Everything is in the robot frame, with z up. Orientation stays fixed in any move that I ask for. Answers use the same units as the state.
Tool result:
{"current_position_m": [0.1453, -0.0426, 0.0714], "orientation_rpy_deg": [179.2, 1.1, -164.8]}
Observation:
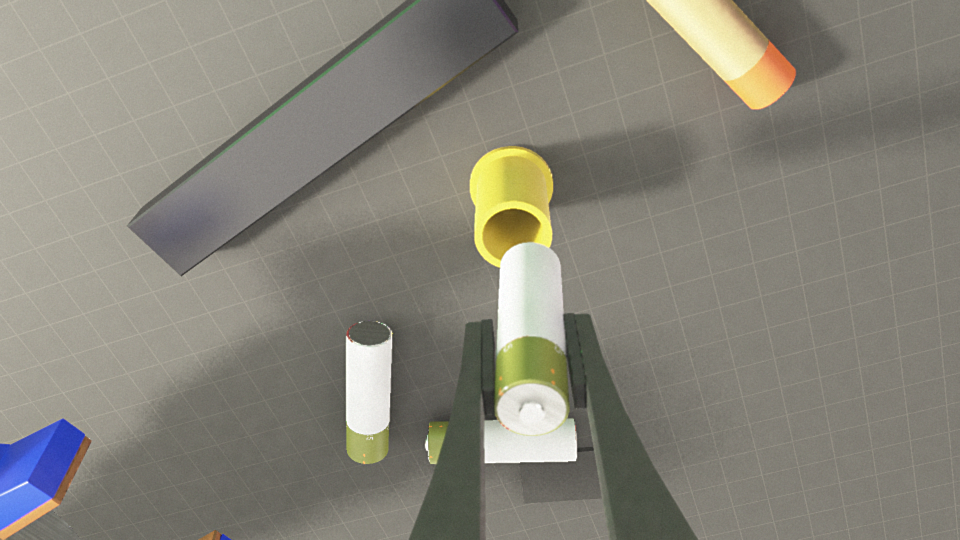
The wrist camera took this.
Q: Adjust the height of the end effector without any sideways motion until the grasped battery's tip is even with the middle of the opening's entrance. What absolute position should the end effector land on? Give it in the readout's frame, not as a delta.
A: [0.1453, -0.0426, 0.0545]
